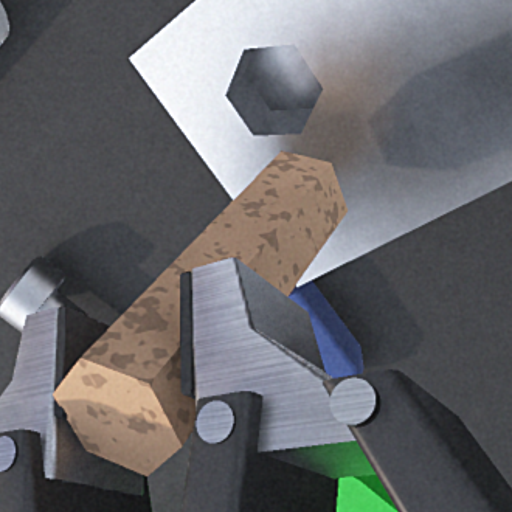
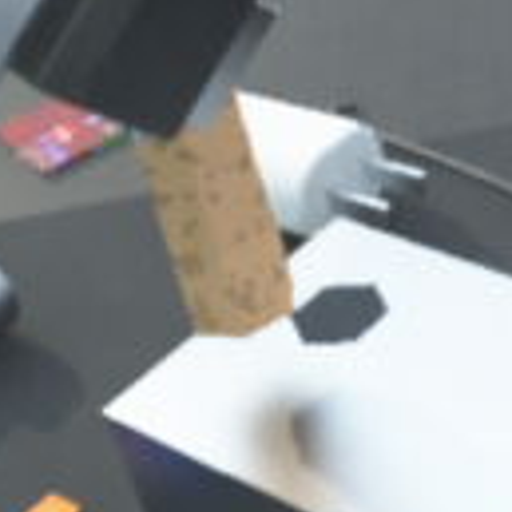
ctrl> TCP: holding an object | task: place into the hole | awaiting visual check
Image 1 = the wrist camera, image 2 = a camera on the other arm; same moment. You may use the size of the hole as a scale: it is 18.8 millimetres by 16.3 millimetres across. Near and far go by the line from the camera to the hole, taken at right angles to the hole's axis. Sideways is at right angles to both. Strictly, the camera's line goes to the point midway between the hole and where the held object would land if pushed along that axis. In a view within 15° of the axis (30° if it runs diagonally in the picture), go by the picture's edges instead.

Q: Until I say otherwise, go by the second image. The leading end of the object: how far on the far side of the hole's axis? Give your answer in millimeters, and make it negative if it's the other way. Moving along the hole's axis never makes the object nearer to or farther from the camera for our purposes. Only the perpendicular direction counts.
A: -8

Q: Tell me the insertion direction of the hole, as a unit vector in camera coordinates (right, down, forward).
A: [0.14, 0.84, 0.52]

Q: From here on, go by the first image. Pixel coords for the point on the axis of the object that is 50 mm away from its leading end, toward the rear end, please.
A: [174, 348]

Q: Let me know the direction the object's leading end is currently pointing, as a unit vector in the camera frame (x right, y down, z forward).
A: [0.46, -0.57, 0.68]

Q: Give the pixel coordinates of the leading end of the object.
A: [299, 197]

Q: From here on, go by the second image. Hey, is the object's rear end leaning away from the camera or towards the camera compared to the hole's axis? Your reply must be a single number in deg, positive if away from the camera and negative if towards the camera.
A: 8

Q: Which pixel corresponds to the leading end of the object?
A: [246, 310]

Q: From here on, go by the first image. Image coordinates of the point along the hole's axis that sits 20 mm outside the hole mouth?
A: [244, 132]

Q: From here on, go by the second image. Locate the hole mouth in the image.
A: [339, 313]

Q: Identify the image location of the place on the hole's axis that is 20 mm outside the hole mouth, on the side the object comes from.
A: [313, 222]

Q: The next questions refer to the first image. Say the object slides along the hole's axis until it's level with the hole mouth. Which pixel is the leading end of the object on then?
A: [313, 169]

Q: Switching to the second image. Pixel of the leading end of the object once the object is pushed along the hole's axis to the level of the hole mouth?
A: [265, 368]

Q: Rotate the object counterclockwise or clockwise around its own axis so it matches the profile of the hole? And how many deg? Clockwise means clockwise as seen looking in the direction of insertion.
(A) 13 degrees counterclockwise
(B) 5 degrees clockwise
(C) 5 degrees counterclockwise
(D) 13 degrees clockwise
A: A

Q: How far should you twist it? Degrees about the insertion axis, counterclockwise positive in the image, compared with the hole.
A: +13

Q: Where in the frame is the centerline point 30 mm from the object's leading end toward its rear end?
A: [197, 150]

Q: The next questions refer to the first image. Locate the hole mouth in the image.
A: [272, 92]

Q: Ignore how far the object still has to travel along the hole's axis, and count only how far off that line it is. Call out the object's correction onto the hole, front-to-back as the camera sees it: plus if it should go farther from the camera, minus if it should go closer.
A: -9 mm

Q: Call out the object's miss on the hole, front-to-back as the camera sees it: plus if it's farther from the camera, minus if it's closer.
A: +9 mm
